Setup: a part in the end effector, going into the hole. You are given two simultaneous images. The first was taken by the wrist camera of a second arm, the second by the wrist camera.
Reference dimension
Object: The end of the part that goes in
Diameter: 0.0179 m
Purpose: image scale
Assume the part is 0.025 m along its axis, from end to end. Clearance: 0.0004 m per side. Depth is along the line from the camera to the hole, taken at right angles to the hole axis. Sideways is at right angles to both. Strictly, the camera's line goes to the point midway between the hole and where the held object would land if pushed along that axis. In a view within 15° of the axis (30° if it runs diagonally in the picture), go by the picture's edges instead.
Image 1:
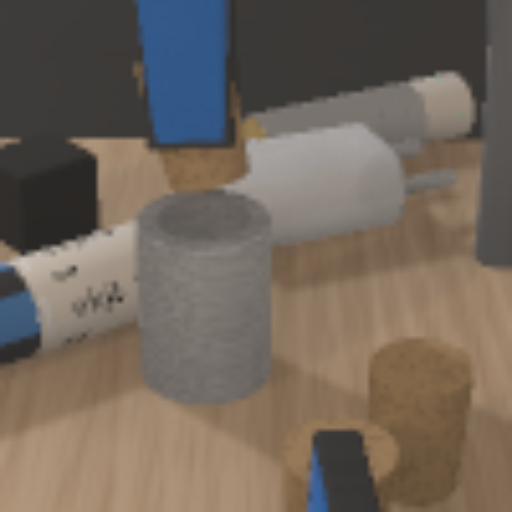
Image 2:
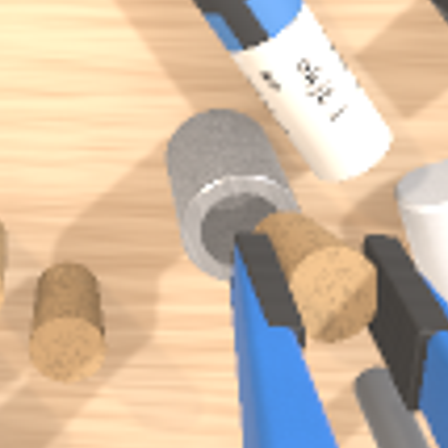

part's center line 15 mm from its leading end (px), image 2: [312, 274]

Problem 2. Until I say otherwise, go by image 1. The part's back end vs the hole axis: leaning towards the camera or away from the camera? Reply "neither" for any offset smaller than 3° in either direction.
away

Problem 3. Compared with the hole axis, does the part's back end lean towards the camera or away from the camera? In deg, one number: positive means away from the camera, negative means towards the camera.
9

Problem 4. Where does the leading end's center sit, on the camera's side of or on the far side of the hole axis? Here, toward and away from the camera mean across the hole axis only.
far side

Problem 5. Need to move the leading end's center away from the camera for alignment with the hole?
no
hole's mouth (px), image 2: [242, 231]
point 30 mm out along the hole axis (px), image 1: [200, 77]
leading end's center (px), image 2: [285, 248]
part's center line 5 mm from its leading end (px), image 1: [203, 154]
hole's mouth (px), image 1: [203, 218]
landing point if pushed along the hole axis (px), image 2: [280, 235]
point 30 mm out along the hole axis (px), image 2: [269, 314]
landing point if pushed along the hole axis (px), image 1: [209, 199]

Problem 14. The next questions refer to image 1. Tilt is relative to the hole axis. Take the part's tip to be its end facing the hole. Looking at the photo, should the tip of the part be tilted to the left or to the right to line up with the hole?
To the left.
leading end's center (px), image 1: [209, 177]

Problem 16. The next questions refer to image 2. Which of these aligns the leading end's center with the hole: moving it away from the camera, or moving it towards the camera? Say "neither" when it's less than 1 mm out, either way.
towards

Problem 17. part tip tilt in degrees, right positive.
-12

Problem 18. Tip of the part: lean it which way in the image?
Right
